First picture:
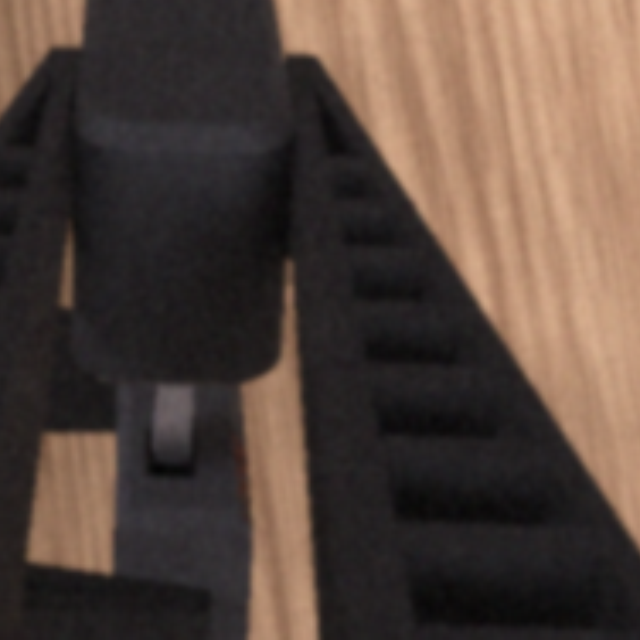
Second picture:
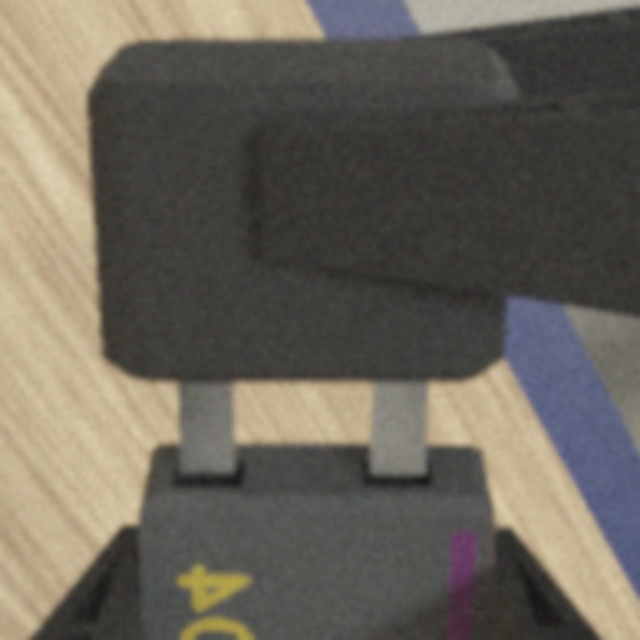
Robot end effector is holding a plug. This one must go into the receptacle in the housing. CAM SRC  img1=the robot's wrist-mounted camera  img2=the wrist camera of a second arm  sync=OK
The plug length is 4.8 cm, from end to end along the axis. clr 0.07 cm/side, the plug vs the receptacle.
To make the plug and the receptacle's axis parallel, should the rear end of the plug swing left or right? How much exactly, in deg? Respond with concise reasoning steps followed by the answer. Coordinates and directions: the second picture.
Leading end at (302, 468)
30 mm back along its center line: (302, 225)
If it were straight, that would be at (302, 225)
The difference has a component of 0.1 px left
At about 9.17 px/mm, that's 0.1 / 9.17 = 0.0 mm
Its rear end leans asin(0.0 / 30) = 0° that way
Answer: 0 degrees
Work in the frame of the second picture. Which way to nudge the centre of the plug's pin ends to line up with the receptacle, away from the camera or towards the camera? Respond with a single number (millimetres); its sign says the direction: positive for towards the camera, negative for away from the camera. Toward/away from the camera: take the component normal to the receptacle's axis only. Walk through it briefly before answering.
The second picture: leading end at (302, 468), receptacle at (303, 474)
The first picture: leading end at (171, 385), receptacle at (170, 390)
Let g be the gap along the axis, d the offset away from the second picture's camera, and s the offset to the right in the second picture
s ≈ 0.0 mm
In the second picture it looks 0.6 mm out along the axis: 0.87 g + 0.49 d = 0.6
In the first picture it looks 0.1 mm across the axis (right is positive): 1.0 d + 0.04 s = 0.1
Solving: g = 0.6 mm, d = 0.1 mm
Answer: 0.1
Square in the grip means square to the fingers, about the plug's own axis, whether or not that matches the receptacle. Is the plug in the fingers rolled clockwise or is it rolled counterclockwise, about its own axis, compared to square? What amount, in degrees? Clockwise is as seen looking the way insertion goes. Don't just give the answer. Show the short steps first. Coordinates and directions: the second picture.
Across its leading end, its midline runs from (182, 467) to (424, 468)
Square in the fingers, that would run from (182, 466) to (424, 470)
So it's rolled about 2° counterclockwise
Answer: 2 degrees counterclockwise
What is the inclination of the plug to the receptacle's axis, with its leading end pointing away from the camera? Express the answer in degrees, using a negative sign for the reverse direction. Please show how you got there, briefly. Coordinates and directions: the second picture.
If it were straight, the plug would be seen about 61° from end-on
It's seen about 61° from end-on
Its rear end leans 61 - 61 = 0°
Answer: 0
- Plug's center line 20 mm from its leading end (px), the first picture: (175, 248)
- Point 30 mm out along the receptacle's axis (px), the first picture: (175, 181)
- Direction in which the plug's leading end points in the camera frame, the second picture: [0.01, 0.92, 0.38]
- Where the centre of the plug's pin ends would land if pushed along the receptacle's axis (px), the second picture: (302, 473)
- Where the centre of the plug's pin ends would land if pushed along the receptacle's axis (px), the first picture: (170, 390)
